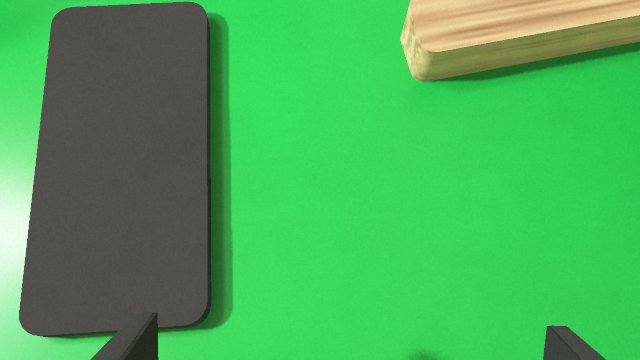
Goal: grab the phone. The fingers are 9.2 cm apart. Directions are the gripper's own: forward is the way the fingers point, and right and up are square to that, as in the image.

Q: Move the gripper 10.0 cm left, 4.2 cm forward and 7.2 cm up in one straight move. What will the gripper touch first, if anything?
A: Nothing

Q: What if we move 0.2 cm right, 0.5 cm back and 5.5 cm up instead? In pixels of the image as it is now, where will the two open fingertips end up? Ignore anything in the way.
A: (157, 123) and (589, 139)

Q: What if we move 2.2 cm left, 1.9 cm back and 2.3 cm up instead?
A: (17, 289) and (483, 306)
